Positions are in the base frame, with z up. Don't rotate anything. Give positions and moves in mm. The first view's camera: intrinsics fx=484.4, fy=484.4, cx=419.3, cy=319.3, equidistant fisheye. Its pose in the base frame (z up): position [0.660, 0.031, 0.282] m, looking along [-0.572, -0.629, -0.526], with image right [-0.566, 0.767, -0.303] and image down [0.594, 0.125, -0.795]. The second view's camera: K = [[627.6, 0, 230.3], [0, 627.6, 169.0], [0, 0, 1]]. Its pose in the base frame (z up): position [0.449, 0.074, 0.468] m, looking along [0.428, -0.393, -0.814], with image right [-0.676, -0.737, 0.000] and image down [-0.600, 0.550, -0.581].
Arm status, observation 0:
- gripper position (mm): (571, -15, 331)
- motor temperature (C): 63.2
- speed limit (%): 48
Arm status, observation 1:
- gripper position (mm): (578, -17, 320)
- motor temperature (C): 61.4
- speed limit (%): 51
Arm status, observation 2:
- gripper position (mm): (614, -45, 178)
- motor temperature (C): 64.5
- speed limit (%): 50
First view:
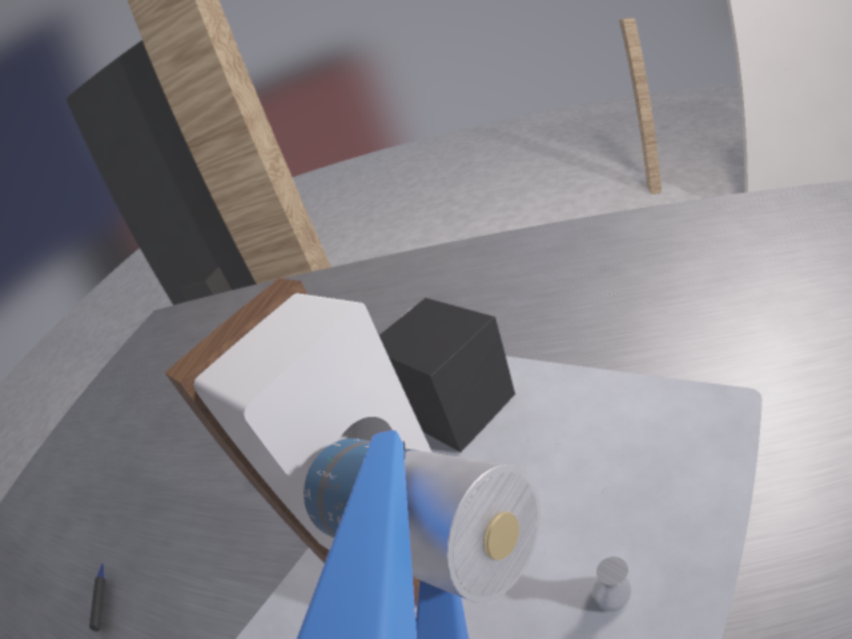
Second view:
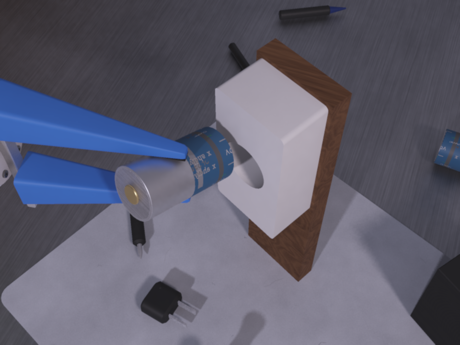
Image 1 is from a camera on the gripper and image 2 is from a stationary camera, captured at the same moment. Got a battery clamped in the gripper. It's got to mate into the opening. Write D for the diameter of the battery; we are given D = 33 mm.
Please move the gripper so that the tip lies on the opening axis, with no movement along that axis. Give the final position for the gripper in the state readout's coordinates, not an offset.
(599, -45, 170)
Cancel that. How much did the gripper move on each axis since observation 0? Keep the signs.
(43, -30, -153)
